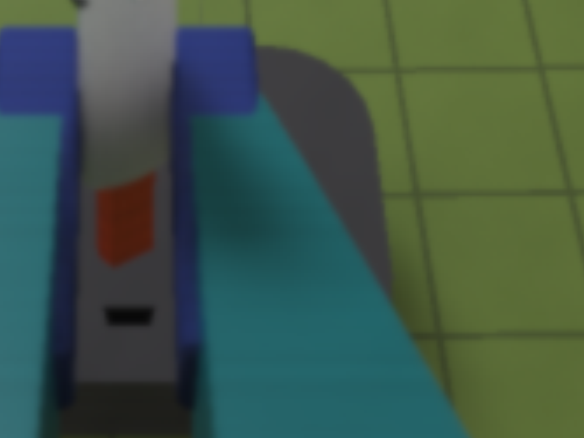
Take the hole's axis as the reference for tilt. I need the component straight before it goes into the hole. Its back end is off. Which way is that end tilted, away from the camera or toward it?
Away from the camera.
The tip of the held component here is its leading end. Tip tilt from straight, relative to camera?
7° toward the camera.
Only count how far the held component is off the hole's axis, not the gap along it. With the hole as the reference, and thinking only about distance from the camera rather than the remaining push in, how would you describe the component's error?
Closer to the camera than the target
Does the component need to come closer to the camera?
No.
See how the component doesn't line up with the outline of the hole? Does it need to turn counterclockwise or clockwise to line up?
clockwise
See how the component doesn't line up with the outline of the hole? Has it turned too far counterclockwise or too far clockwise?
counterclockwise
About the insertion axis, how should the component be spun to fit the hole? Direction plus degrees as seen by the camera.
CW 31°
